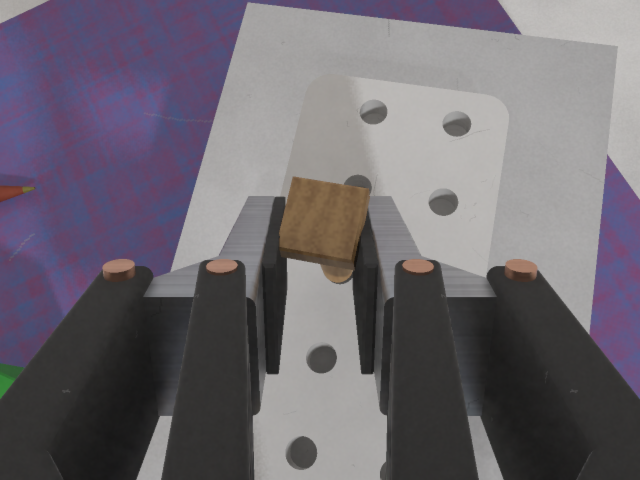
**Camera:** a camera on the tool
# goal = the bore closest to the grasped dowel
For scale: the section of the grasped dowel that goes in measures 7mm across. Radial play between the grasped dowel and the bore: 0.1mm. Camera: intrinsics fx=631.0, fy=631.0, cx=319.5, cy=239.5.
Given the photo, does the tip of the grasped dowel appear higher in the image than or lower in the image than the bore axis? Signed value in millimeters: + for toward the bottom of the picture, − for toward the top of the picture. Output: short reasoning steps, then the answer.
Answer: Lower end at (338, 268), bore at (340, 269)
Gap along the axis ≈ 7.0 mm
Pushed straight in, it lands at (340, 275)
Its miss has a component of 5.8 px toward the bottom of the picture
Scale that way ≈ 4.02 px/mm
Offset = 5.8 / 4.02 = 1.4 mm
So: 1.4
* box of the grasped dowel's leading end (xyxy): [326, 256, 350, 280]
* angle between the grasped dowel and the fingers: 41°
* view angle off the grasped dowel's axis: 15°
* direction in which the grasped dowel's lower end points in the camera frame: [0.10, 0.29, 0.95]
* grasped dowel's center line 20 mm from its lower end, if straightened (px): (330, 243)
